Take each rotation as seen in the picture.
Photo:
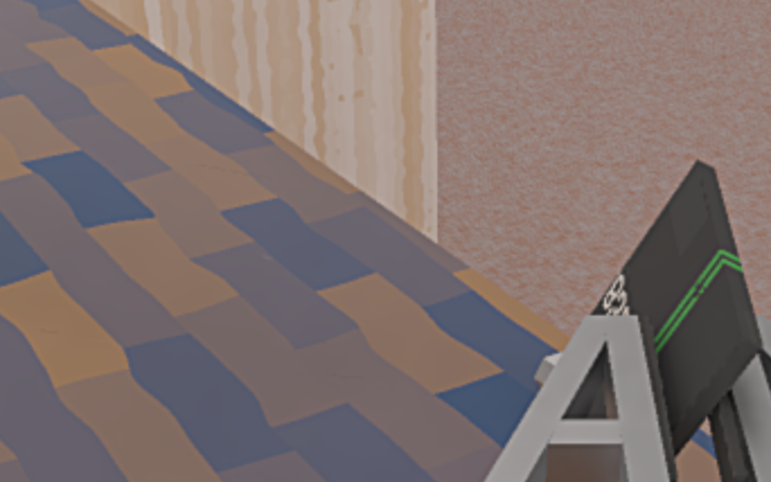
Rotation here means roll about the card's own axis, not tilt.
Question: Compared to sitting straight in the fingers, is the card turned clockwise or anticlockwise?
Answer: Clockwise

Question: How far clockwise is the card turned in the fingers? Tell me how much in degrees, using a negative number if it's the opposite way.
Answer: 28
